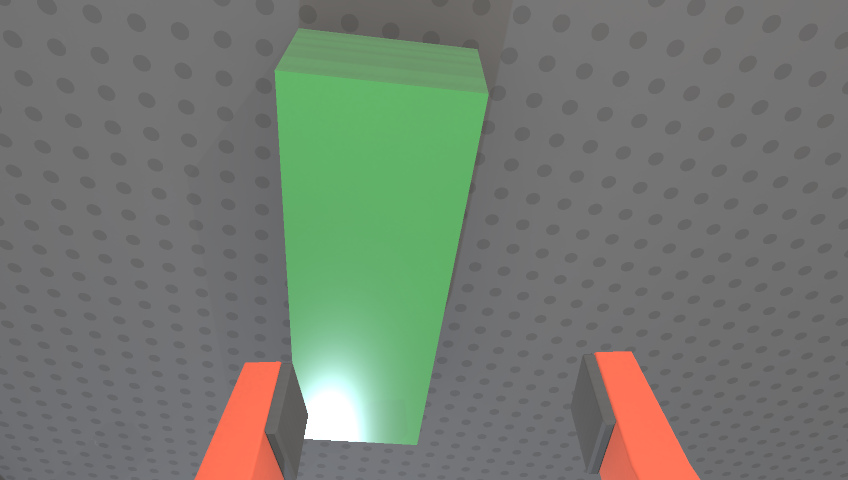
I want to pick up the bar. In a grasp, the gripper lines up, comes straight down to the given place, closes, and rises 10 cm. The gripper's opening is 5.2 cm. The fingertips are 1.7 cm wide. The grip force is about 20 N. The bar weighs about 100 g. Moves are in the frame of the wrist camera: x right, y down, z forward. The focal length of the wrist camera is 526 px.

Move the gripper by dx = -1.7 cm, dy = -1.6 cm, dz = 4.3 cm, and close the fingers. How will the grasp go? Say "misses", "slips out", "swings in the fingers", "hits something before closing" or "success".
success
